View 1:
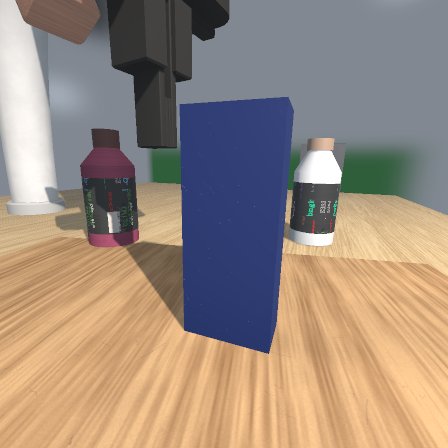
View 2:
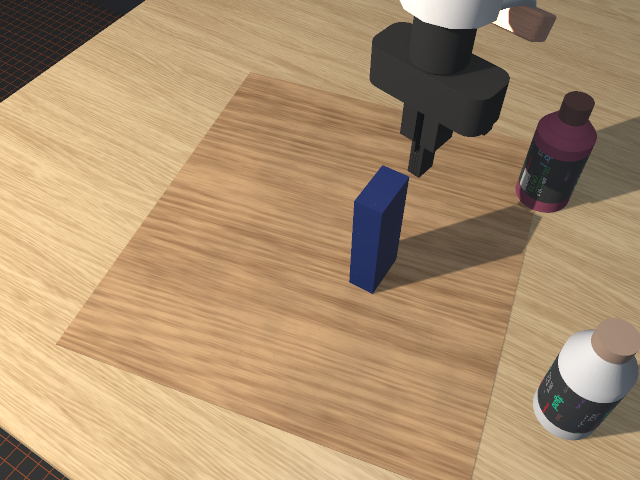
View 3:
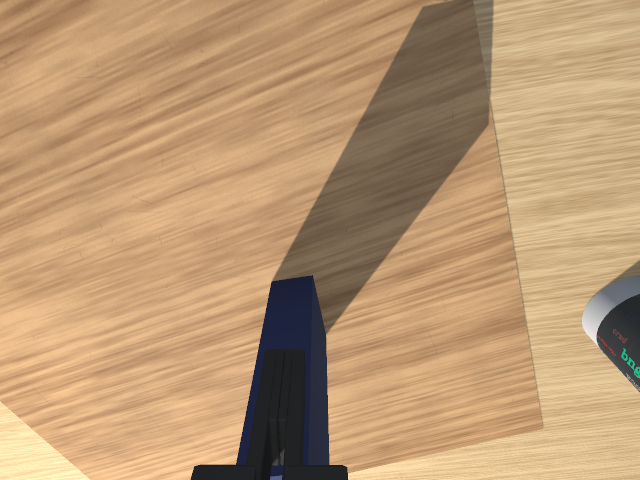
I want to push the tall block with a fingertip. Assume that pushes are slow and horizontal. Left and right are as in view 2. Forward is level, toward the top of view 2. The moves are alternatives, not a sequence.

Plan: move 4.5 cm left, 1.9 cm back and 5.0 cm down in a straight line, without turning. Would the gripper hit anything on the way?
Yes.

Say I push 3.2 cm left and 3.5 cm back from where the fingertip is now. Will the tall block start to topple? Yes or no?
Yes

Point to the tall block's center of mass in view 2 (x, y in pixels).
[377, 232]

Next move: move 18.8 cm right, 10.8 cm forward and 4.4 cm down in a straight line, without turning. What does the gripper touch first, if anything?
The bottle
